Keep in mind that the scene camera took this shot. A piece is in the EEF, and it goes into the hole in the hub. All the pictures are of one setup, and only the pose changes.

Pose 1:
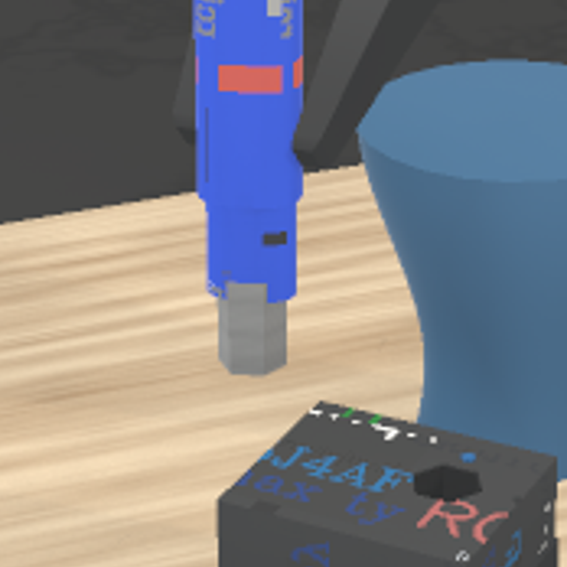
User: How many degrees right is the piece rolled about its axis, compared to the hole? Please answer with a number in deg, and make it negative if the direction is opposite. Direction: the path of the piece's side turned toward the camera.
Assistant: +17
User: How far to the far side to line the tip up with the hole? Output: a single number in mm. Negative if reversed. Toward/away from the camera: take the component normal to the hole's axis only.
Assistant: -17.5
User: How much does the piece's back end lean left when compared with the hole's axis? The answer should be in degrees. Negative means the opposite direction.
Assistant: -1
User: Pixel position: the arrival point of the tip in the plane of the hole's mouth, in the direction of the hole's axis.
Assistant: (253, 423)

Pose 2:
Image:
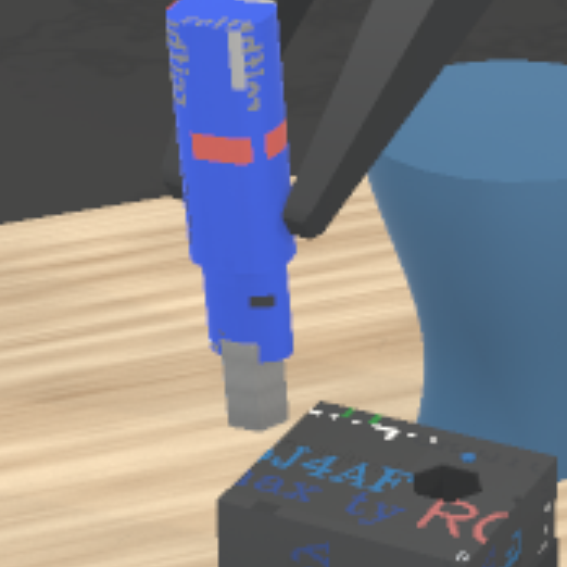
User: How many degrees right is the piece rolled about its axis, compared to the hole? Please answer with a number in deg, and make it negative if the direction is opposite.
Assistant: +2
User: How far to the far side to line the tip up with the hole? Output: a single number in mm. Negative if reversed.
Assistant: -14.1
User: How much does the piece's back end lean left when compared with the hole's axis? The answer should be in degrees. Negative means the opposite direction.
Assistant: +3
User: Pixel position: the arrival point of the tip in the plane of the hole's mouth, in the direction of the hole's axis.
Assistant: (258, 434)

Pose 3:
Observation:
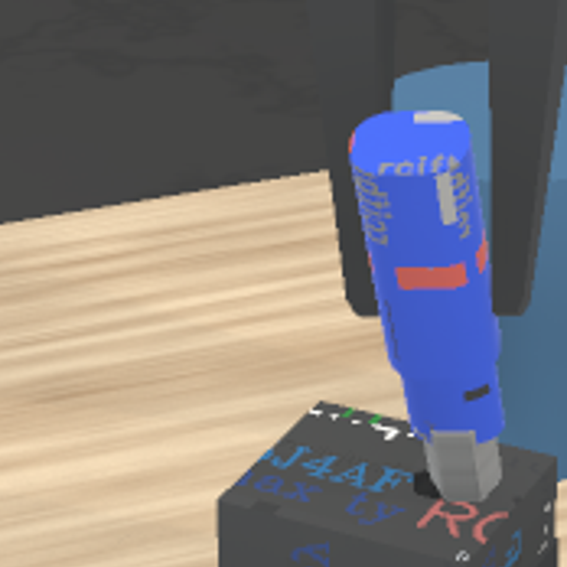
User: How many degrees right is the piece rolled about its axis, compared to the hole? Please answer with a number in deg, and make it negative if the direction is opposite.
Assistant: +18
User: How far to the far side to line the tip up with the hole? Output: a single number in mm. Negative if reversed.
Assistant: +2.4
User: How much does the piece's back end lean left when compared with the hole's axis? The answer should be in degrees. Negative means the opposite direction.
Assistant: +7
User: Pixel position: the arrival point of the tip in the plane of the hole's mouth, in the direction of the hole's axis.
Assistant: (466, 492)

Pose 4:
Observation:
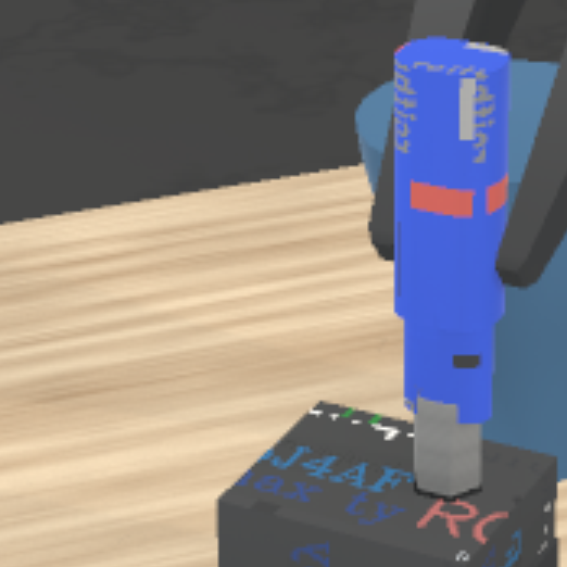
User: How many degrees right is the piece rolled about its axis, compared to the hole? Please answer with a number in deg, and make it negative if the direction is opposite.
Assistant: 0
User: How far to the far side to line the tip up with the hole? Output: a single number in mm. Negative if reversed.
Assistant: 0.0
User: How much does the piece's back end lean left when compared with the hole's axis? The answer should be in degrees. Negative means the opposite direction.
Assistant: 0
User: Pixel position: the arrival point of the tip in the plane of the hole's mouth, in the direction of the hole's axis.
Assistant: (446, 482)

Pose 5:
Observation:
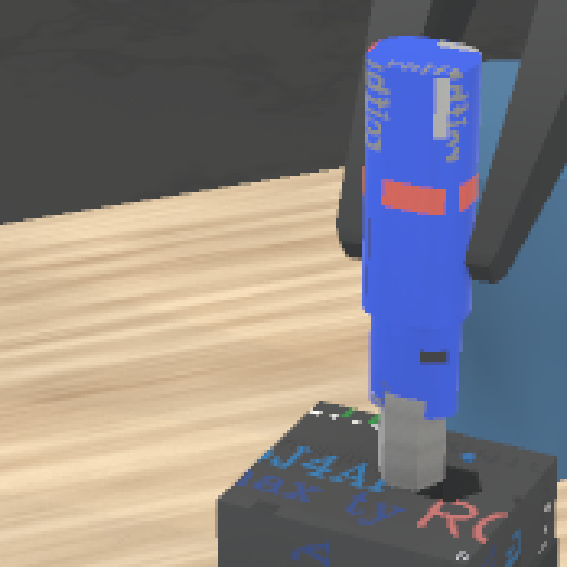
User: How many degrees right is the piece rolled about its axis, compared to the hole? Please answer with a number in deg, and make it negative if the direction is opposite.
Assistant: +3
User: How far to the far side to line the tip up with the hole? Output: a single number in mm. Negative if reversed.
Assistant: -2.0
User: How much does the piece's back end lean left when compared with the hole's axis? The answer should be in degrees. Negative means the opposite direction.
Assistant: -1
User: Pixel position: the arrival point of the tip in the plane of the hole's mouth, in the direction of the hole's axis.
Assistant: (410, 474)

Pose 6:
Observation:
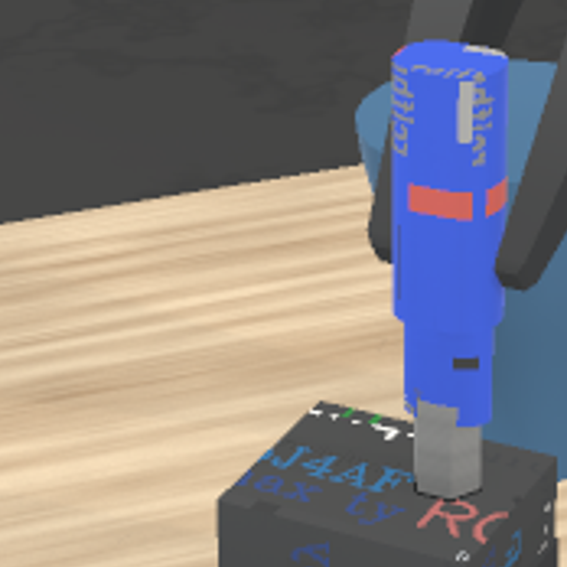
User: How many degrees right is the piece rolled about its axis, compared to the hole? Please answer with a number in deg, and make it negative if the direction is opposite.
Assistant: 0
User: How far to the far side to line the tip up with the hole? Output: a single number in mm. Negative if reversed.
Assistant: 0.0
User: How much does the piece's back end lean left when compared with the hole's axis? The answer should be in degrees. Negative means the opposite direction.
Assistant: 0
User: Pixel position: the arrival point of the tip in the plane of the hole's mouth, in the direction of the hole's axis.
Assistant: (446, 482)

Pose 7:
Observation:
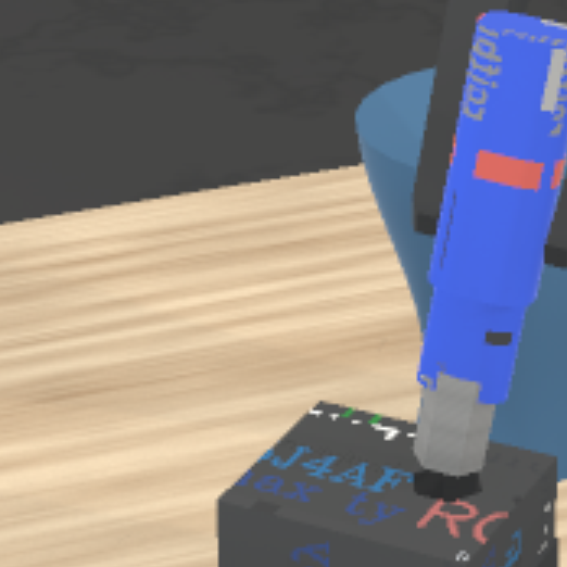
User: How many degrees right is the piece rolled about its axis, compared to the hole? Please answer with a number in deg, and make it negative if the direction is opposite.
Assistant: +11
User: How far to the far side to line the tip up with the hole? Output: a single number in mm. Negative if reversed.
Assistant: 0.0
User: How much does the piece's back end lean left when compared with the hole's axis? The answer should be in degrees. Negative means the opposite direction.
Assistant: -10
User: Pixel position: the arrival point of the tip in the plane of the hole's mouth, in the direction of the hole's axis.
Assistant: (446, 482)

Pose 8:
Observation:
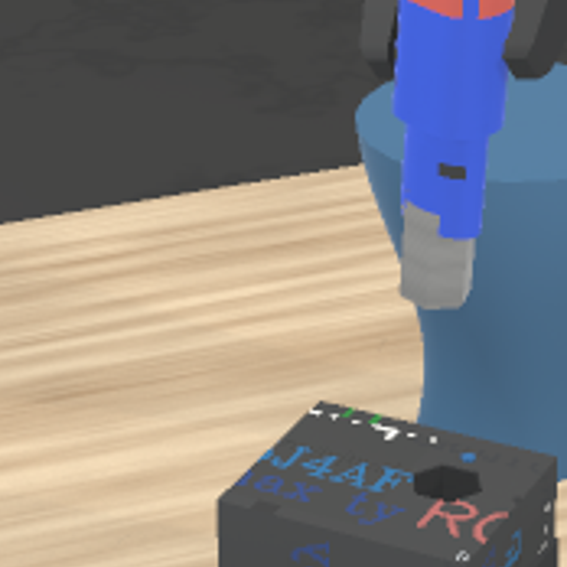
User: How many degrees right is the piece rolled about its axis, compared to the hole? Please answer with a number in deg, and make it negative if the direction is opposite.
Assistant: -19
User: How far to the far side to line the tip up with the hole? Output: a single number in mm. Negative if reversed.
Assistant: -0.3
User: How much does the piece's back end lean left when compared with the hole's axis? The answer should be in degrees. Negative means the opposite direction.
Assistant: -3
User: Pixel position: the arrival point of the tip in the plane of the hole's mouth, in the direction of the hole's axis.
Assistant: (433, 481)
